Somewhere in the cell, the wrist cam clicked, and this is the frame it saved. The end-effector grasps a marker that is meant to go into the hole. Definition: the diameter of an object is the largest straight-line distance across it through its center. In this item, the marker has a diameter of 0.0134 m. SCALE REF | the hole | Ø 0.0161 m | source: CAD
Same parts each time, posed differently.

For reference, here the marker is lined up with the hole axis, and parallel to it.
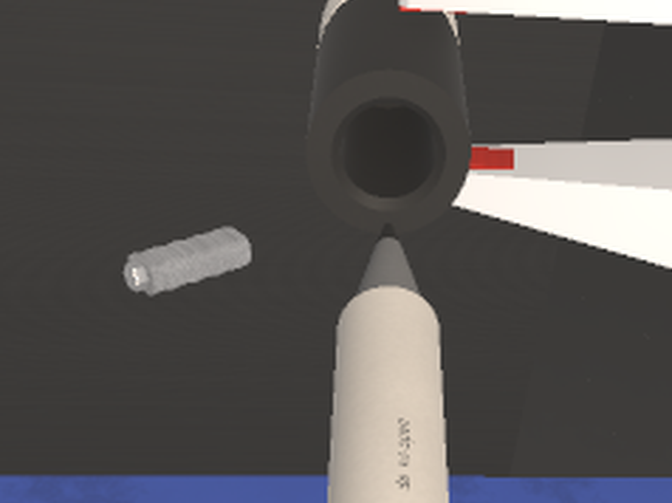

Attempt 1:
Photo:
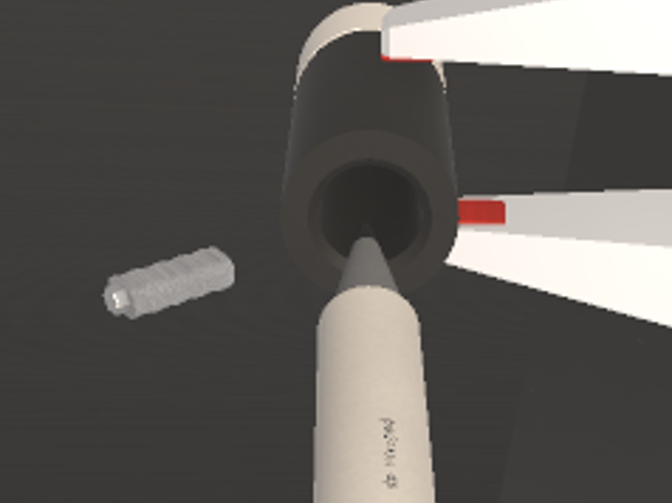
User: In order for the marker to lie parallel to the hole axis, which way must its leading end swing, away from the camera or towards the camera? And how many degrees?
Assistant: 0°
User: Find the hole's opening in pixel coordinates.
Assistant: [369, 220]
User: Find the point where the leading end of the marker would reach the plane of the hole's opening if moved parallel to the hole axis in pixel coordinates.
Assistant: [365, 215]

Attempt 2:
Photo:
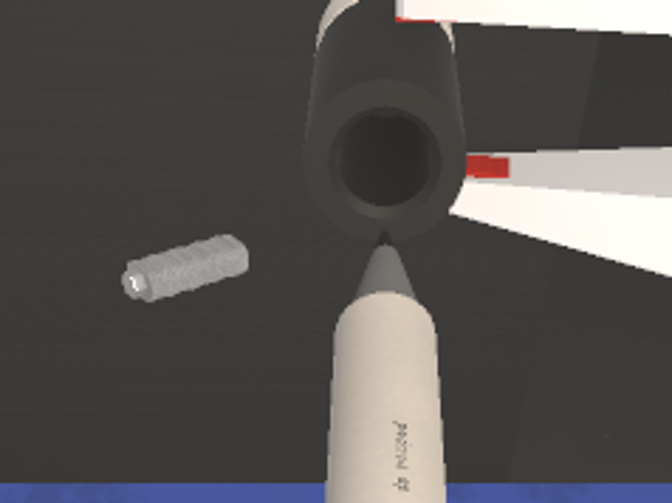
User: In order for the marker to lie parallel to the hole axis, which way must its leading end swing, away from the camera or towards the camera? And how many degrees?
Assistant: 0°
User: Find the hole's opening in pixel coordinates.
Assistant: [384, 164]
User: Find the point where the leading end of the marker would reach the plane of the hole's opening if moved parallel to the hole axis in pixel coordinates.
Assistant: [385, 162]

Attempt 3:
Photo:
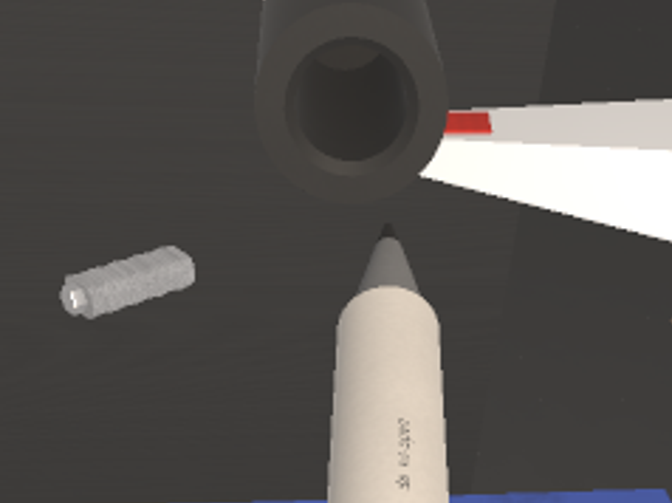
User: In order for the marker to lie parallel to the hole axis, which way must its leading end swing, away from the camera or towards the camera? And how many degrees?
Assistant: away, 1°
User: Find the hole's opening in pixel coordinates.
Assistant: [351, 109]
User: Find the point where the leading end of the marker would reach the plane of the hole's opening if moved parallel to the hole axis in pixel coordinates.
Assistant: [387, 219]

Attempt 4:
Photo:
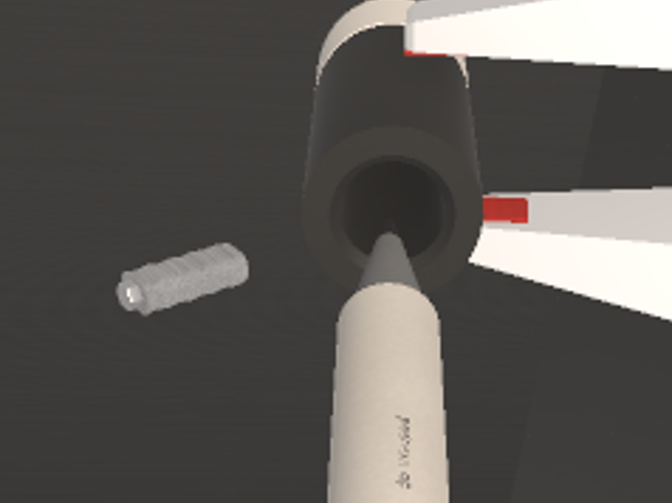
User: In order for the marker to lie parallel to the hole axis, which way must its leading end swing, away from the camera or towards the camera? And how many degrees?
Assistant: 0°
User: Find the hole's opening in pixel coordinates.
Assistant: [392, 217]
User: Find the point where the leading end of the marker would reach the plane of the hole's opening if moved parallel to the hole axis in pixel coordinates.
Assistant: [388, 217]

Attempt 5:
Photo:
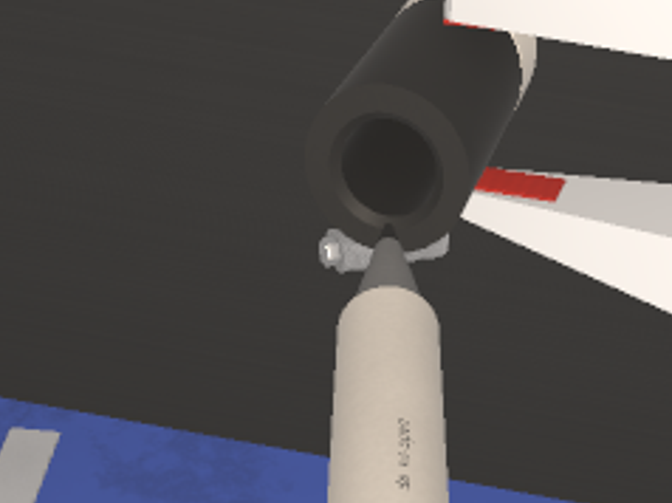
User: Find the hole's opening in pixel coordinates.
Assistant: [385, 173]
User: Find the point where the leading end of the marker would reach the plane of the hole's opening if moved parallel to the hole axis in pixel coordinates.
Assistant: [414, 182]
